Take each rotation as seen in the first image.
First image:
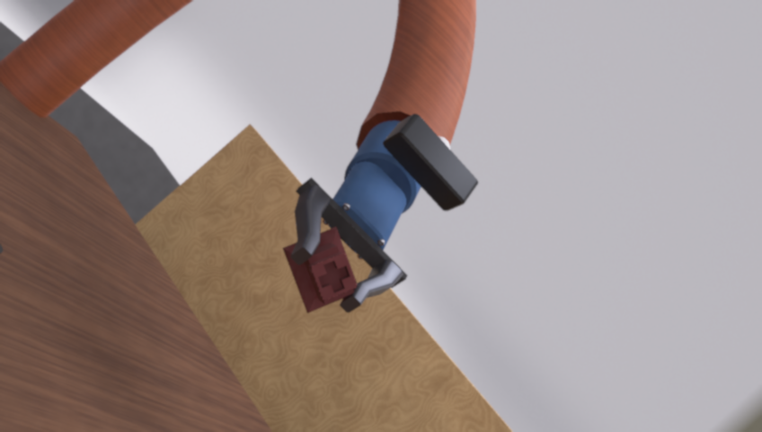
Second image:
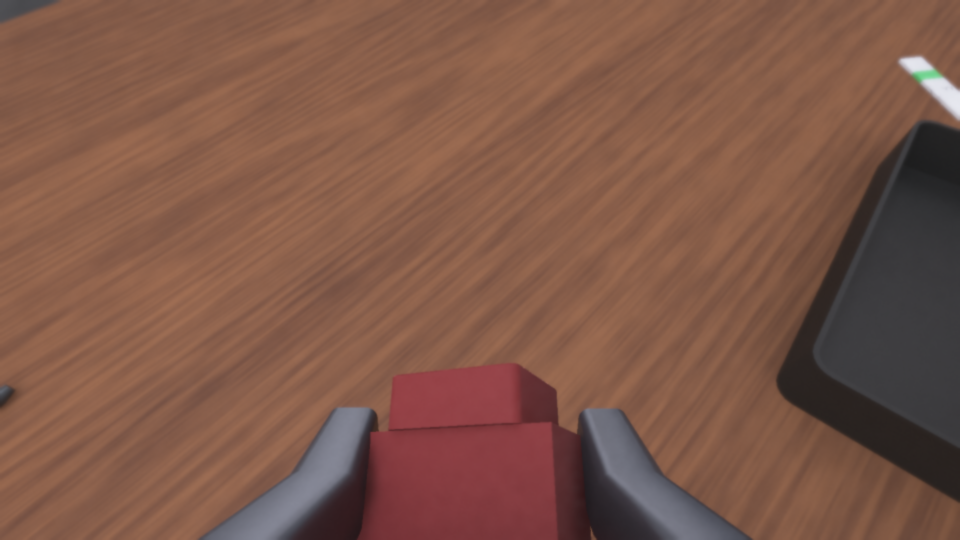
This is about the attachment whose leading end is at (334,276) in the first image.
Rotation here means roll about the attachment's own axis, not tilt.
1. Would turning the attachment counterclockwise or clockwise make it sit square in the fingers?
Counterclockwise

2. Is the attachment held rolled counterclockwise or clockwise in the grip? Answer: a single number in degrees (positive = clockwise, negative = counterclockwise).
24

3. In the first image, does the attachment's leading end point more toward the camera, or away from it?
Toward
